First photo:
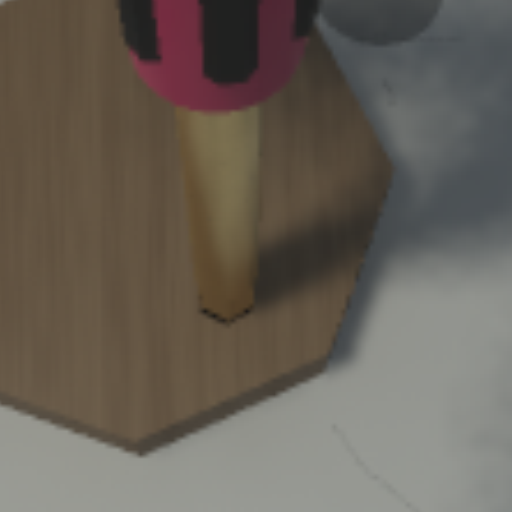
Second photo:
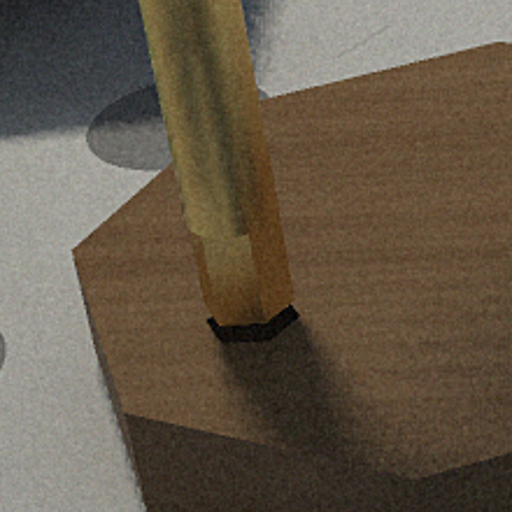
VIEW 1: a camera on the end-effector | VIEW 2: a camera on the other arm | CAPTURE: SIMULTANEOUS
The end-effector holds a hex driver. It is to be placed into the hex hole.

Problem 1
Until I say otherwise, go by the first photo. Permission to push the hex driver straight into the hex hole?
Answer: Yes. It's lined up and straight, so slide it straight in.

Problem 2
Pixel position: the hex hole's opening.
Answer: [226, 295]

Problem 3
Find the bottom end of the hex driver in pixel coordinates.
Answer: [226, 292]

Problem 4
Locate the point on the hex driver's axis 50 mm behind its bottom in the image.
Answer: [221, 153]

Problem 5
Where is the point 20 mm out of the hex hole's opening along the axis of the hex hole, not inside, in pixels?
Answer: [224, 249]

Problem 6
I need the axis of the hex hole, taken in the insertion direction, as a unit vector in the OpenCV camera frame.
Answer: [-0.02, 0.26, 0.97]

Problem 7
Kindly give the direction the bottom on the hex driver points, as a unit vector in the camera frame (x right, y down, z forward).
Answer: [-0.02, 0.26, 0.97]

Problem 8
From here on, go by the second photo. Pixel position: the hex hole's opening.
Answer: [252, 318]

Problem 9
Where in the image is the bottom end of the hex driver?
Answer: [250, 306]

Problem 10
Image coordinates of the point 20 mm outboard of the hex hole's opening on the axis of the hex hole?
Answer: [215, 128]

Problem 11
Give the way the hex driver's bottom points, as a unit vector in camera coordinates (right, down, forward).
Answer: [0.09, 0.86, 0.51]

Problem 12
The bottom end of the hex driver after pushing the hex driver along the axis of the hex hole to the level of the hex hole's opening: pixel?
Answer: [252, 318]

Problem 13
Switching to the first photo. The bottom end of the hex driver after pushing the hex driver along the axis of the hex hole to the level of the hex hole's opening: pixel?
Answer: [226, 295]
